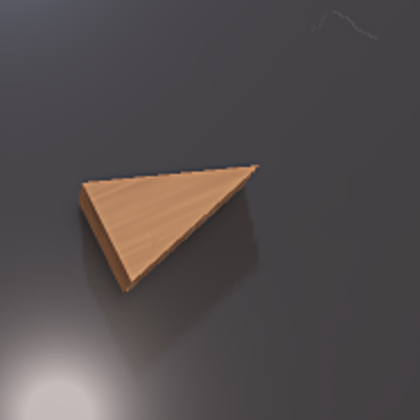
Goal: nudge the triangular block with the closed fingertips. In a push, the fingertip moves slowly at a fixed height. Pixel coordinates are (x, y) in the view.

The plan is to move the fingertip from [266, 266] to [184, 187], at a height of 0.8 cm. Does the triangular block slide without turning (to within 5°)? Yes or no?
No
